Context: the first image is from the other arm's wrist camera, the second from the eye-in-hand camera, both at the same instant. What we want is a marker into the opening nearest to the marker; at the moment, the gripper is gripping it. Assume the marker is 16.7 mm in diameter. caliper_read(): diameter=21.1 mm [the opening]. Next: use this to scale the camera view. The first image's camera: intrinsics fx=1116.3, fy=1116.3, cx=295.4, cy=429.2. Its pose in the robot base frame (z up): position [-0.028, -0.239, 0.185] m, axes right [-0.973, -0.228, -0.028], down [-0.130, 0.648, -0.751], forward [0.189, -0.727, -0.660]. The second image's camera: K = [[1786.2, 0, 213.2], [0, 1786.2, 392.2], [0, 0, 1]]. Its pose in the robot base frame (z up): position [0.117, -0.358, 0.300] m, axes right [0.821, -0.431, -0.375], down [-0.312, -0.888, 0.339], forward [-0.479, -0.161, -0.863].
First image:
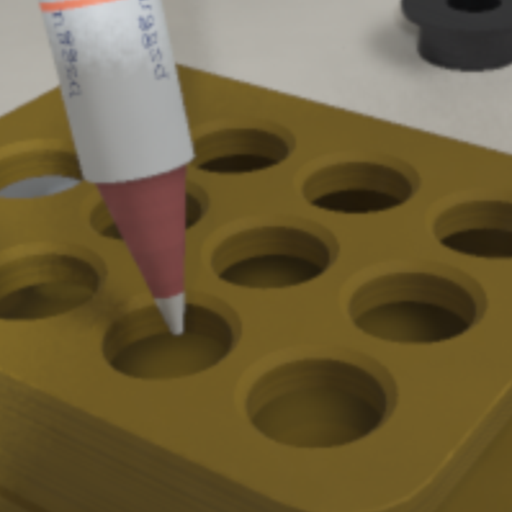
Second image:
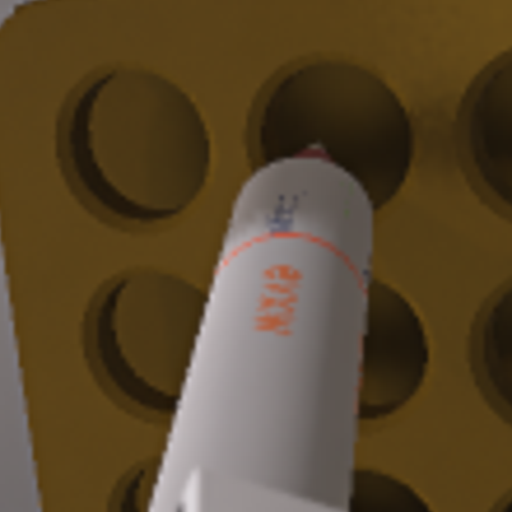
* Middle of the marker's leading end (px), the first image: (177, 332)
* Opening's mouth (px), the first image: (166, 332)
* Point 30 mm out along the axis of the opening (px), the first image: (144, 161)
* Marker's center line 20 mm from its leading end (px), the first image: (149, 211)
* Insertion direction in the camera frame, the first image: [0.03, 0.75, 0.66]
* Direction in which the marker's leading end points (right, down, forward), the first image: [0.17, 0.88, 0.44]
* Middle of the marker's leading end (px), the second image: (316, 149)
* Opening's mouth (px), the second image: (331, 144)
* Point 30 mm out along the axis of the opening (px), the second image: (250, 200)
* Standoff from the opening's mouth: 0 mm
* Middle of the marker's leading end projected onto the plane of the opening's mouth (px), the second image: (317, 148)
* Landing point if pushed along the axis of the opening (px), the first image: (177, 334)
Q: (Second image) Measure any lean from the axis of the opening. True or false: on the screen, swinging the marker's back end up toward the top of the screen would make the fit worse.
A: False
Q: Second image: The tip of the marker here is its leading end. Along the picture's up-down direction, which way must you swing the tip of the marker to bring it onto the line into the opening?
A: Downward
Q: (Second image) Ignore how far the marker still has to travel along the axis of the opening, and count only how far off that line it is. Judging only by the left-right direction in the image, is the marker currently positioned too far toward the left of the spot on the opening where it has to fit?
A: Yes
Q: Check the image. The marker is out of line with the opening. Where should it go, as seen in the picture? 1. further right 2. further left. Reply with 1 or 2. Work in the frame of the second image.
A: 1
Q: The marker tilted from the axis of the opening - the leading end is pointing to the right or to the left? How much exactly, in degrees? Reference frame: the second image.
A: 15.5° left
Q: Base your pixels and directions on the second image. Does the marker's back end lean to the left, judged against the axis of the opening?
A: No
